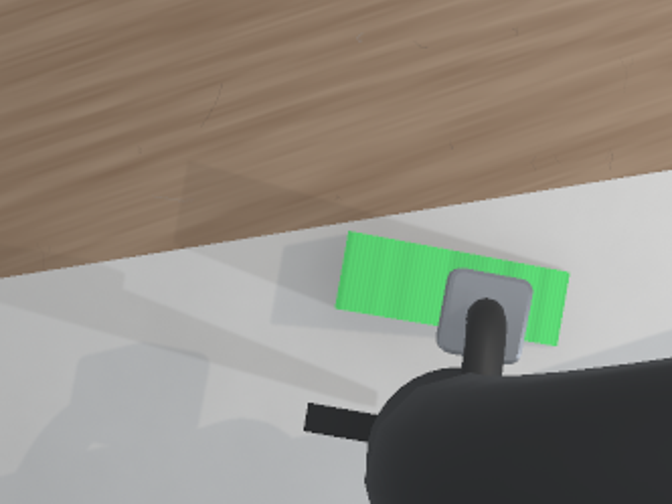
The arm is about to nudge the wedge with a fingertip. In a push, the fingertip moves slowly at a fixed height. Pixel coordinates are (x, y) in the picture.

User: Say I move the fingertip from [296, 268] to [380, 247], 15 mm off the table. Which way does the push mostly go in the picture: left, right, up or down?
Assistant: right

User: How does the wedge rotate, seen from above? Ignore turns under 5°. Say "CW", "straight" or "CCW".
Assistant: CW
